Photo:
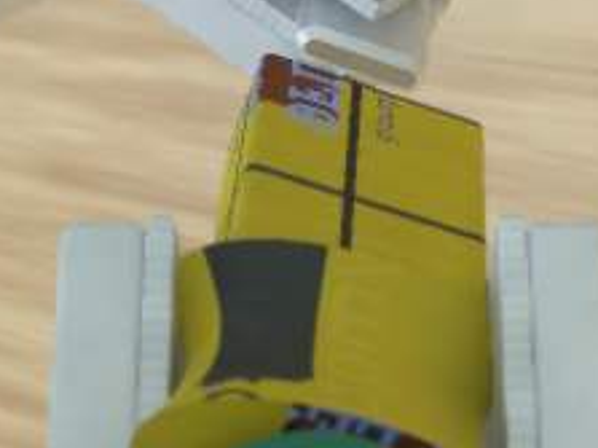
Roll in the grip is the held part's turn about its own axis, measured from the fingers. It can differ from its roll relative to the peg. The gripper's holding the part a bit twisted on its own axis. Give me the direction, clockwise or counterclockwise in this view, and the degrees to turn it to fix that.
Counterclockwise, 19°
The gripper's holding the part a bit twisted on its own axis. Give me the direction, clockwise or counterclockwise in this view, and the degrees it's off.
Clockwise, 19°
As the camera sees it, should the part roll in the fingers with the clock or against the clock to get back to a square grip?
against the clock
